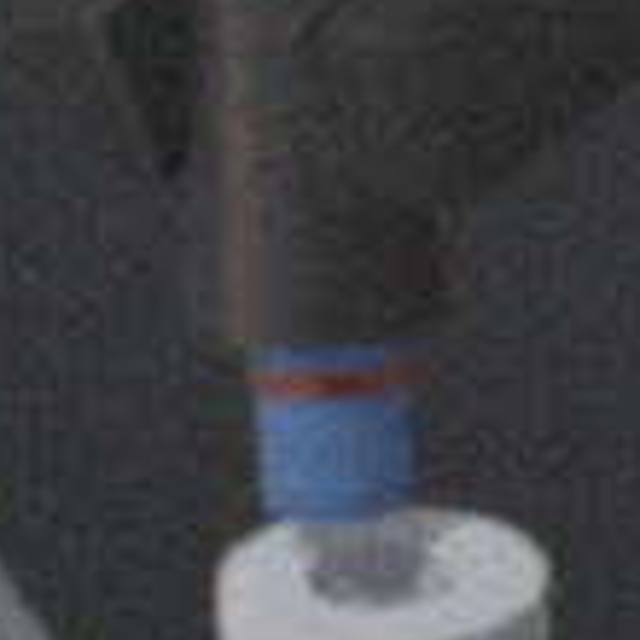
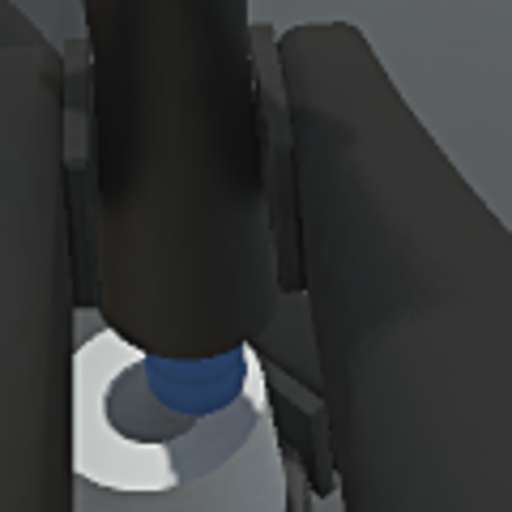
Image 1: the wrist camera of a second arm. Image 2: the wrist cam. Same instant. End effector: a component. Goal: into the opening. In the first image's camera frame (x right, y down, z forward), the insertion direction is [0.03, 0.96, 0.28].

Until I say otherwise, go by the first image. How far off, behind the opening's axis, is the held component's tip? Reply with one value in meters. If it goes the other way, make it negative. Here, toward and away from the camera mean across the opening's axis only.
+0.0026
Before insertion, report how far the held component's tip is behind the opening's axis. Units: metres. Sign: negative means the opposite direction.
+0.0026
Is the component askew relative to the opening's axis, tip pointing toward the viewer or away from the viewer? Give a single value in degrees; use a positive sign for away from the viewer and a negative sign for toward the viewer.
-6
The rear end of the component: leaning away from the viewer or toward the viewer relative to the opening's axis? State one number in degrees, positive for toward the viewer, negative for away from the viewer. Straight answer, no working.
-6
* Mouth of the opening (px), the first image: (382, 574)
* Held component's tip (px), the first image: (338, 504)
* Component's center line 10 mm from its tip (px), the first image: (321, 296)
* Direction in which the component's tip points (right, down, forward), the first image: [0.08, 0.98, 0.17]
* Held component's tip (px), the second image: (196, 375)
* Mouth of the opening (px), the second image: (155, 399)
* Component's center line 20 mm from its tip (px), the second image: (179, 162)
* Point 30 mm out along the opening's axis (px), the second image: (72, 64)
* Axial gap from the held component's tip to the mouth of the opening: 0.0024 m
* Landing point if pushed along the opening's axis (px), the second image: (202, 400)
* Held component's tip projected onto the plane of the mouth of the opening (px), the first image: (340, 551)
